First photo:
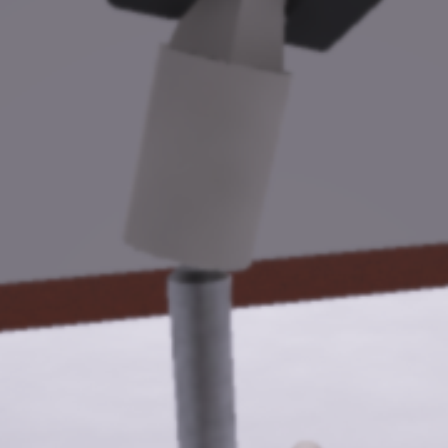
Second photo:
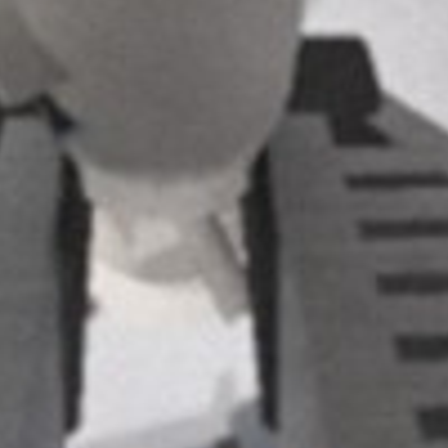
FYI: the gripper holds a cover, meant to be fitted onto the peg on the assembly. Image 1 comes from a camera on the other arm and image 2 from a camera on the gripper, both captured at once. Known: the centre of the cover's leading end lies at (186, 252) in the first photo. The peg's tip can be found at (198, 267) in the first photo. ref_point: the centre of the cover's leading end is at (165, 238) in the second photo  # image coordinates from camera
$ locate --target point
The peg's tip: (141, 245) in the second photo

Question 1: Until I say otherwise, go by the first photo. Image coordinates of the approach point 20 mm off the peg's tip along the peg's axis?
(187, 78)
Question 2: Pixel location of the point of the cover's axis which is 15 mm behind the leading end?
(214, 113)
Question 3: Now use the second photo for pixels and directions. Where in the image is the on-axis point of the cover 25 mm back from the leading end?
(163, 165)
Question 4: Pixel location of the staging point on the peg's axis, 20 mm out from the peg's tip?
(204, 222)
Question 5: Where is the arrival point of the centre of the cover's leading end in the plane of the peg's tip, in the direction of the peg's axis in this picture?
(159, 240)
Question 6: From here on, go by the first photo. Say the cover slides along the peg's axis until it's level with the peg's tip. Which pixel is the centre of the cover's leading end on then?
(187, 269)
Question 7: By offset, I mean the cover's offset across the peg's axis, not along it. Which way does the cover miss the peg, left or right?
left
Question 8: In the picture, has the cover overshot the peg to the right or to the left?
It has overshot to the left.
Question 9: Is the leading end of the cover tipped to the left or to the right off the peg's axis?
Left
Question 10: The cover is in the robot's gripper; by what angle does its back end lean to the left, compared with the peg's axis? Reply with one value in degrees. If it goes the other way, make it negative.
-15
